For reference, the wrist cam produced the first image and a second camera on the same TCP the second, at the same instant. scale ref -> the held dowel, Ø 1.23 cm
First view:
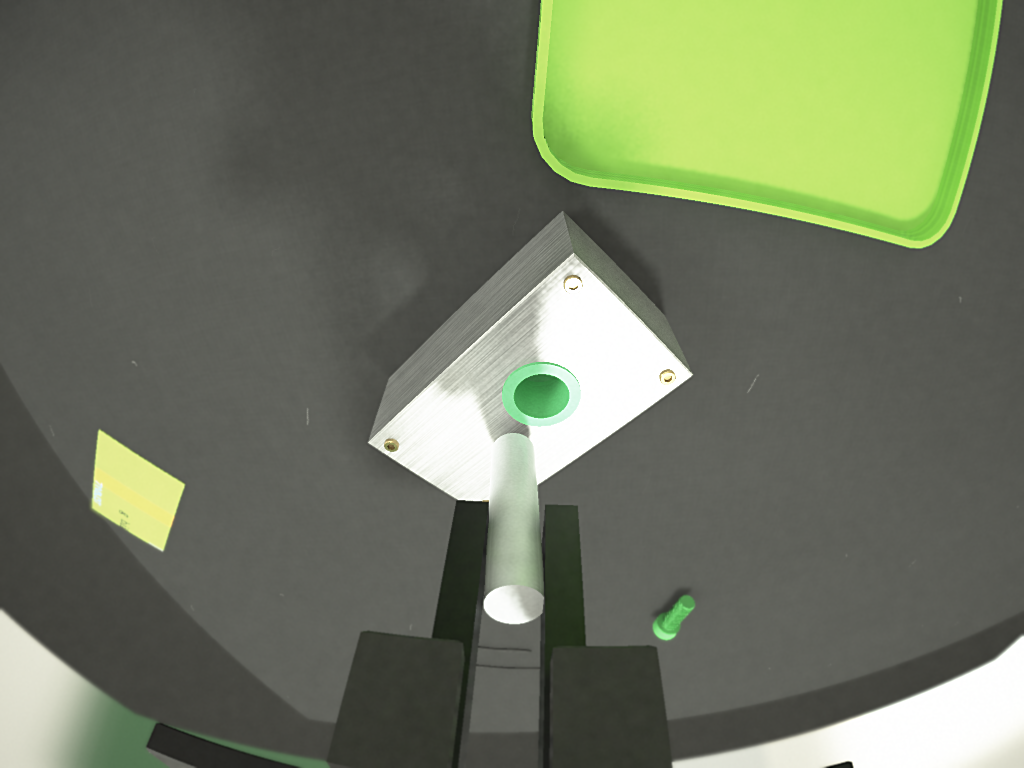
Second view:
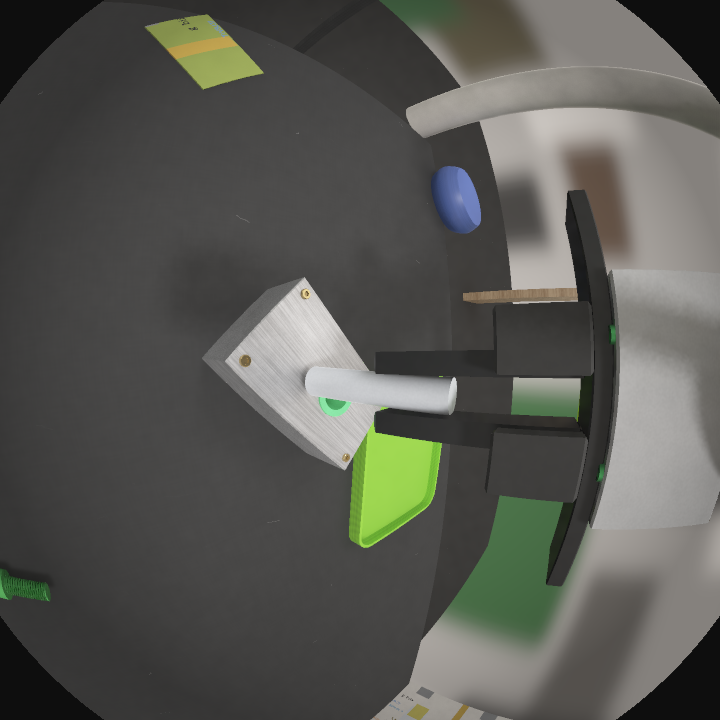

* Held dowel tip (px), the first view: [513, 451]
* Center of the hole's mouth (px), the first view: [541, 396]
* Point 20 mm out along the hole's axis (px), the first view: [544, 447]
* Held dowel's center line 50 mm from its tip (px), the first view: [514, 580]
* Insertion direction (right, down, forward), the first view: [0.01, -0.59, 0.81]
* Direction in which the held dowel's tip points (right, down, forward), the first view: [0.00, -0.43, 0.90]
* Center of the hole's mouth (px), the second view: [337, 394]
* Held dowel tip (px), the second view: [315, 381]
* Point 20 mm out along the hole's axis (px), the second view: [369, 400]
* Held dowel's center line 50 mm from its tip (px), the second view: [432, 394]
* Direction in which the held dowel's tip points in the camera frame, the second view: [-0.85, -0.05, 0.53]
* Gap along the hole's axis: 4 mm
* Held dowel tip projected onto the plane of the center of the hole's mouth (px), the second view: [309, 380]
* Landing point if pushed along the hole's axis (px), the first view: [513, 441]

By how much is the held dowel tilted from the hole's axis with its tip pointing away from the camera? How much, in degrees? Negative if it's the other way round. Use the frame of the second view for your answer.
-11

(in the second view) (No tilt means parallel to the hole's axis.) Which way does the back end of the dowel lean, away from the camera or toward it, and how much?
Away from the camera, 11 degrees.

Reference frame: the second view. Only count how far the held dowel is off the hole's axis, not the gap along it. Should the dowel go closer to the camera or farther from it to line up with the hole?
Farther

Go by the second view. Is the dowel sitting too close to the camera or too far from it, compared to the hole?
Too close

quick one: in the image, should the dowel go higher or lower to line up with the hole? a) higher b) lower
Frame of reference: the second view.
b

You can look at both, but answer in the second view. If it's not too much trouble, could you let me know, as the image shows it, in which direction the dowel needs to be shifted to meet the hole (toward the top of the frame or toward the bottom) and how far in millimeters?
Toward the bottom of the frame, 4 mm

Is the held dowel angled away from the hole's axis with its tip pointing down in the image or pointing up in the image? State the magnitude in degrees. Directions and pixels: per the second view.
Down, 2 degrees

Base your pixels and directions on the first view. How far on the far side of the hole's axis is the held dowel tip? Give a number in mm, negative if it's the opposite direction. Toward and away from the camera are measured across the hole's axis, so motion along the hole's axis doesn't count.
16

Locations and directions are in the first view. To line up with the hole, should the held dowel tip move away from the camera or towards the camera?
Towards

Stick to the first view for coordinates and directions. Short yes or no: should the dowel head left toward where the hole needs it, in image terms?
No

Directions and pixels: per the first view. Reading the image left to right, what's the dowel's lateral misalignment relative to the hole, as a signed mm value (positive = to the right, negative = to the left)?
-8 mm
